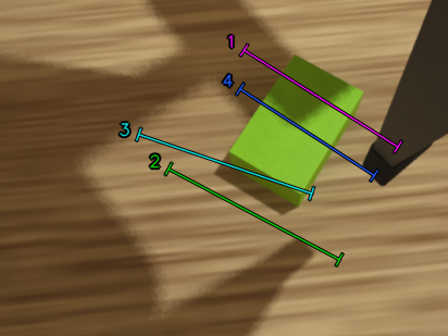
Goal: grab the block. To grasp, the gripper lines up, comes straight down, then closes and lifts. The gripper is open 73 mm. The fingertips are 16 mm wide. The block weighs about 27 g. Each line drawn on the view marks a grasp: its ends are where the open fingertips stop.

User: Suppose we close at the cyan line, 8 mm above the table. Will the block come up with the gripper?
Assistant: No
